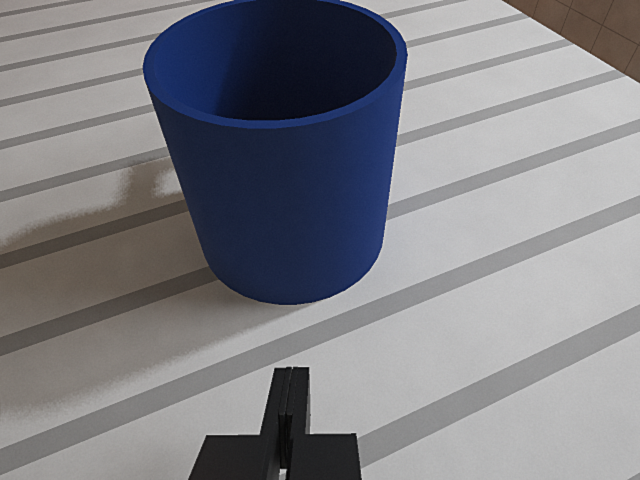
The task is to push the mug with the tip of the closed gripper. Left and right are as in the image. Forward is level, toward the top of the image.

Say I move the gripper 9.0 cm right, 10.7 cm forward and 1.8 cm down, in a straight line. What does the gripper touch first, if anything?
Nothing
